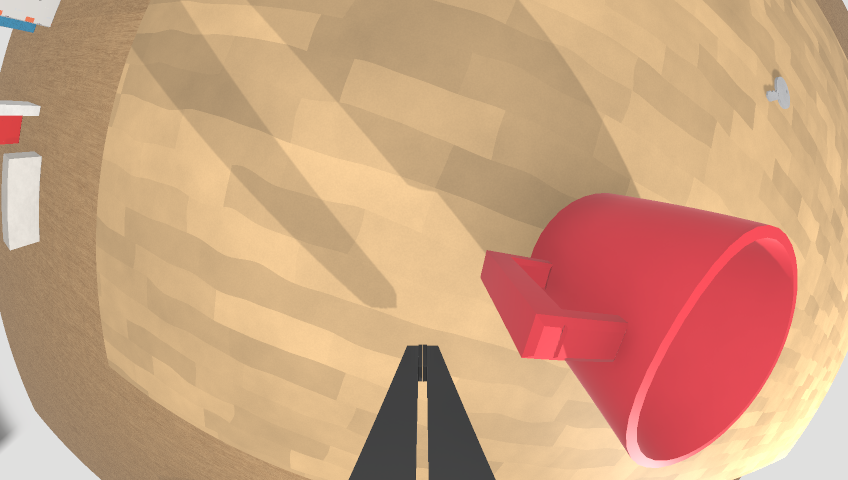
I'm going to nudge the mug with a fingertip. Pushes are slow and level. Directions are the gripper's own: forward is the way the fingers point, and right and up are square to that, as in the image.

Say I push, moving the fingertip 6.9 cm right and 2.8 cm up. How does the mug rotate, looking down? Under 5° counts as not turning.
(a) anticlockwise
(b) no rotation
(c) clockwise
b
